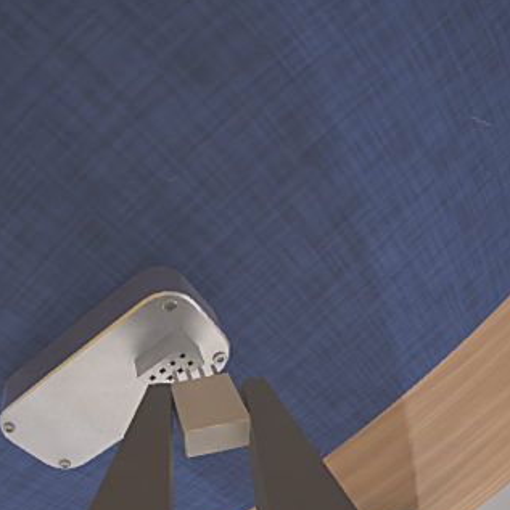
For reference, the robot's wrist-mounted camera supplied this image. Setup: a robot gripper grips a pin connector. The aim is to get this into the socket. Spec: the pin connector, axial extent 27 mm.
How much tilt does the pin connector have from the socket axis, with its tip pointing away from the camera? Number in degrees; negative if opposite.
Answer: +7
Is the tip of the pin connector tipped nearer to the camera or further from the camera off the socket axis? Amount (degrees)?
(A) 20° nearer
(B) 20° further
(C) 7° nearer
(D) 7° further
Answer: D
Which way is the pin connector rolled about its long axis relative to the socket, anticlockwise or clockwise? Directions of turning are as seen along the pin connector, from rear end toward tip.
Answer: clockwise
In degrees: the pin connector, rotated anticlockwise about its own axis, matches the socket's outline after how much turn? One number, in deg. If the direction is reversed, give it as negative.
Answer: +33
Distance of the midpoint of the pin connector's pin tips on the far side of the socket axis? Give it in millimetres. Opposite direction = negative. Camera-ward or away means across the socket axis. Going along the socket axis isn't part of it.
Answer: +1.3
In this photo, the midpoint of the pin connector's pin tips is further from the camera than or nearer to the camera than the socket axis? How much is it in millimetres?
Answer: 1.3 mm further
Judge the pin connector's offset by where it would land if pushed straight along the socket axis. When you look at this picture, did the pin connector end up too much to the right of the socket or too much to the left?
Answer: right
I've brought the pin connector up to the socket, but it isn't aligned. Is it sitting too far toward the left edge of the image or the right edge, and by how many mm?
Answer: The right edge, 5.5 mm
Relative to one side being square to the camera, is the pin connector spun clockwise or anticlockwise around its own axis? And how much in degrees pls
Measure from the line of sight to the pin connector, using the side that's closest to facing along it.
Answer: 13° clockwise
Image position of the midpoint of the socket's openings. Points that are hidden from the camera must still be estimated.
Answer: (171, 371)
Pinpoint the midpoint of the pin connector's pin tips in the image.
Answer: (193, 374)
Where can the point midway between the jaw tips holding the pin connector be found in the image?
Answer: (206, 395)
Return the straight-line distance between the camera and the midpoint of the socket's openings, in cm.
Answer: 12.3 cm
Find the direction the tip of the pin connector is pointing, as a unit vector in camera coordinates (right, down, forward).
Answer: [-0.19, -0.41, 0.89]
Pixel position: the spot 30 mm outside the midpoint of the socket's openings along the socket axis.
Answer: (195, 453)
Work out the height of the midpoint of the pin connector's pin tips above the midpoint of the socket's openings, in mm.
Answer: 2.6
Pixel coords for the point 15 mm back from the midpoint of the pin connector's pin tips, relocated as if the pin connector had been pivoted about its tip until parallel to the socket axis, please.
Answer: (206, 412)
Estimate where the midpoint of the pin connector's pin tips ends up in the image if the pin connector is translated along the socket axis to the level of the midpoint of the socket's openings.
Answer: (191, 368)
